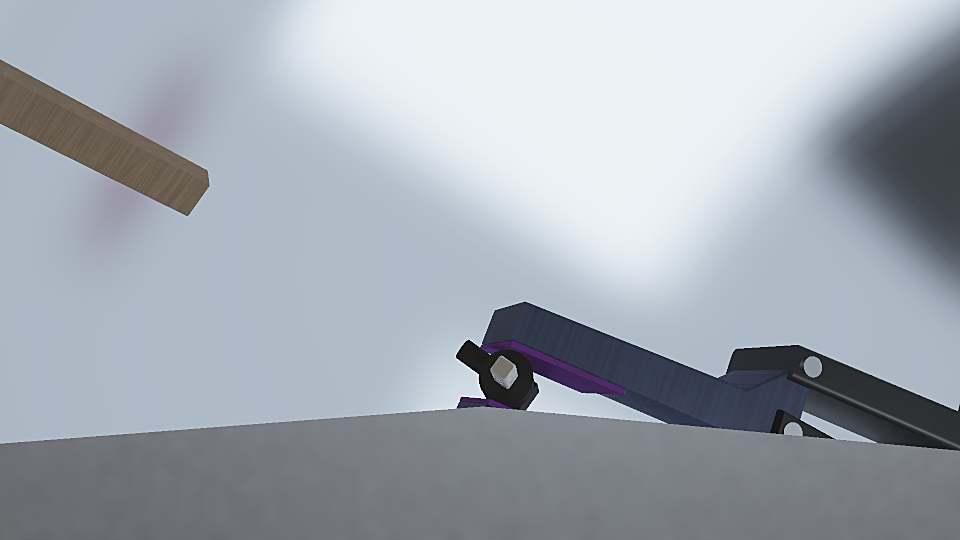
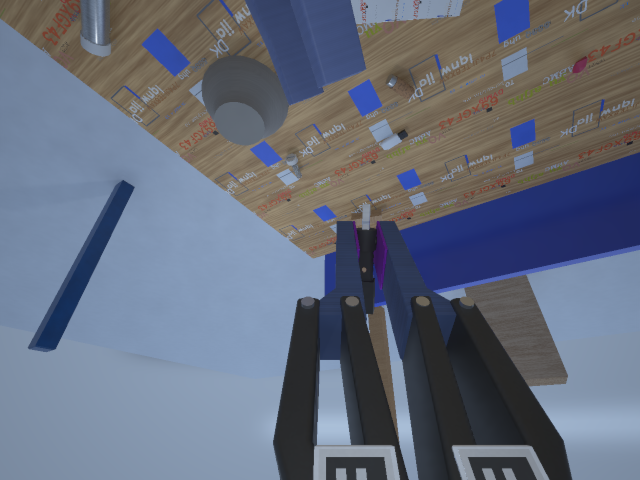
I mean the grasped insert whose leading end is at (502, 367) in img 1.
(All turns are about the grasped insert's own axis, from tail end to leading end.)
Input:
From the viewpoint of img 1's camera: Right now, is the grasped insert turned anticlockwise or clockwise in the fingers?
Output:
clockwise
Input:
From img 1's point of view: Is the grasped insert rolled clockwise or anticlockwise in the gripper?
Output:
clockwise
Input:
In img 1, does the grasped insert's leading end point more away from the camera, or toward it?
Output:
toward
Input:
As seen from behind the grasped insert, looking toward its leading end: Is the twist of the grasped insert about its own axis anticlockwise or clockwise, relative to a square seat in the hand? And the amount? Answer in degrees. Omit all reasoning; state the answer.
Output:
anticlockwise, 15 degrees
